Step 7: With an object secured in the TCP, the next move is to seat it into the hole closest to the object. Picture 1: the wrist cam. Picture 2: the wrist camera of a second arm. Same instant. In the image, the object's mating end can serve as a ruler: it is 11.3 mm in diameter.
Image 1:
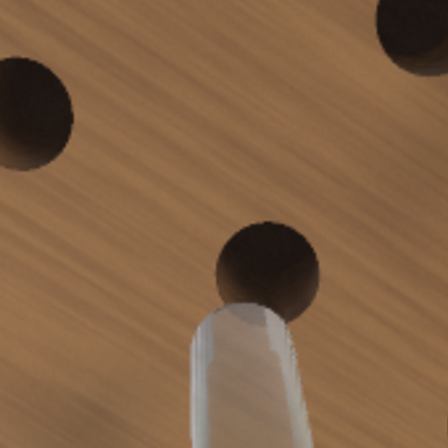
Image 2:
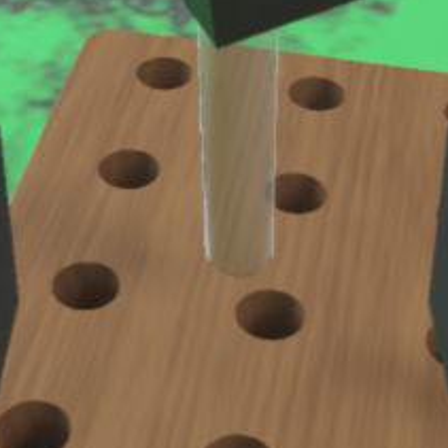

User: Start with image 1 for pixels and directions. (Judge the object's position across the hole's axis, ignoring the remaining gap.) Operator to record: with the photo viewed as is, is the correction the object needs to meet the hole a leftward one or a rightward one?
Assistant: Rightward
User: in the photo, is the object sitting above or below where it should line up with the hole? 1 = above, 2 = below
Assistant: 2
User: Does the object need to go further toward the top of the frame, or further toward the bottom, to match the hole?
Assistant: Further toward the top
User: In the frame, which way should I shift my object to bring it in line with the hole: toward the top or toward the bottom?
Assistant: top
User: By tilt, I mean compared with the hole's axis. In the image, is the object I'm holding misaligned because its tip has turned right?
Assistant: No
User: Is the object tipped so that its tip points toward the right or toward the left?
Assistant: Its tip points toward the left.
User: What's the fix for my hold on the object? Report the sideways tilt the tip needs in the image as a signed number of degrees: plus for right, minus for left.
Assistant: 3.3°
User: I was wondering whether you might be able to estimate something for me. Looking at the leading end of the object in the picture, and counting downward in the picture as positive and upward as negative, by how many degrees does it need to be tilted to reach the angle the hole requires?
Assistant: +4.6°
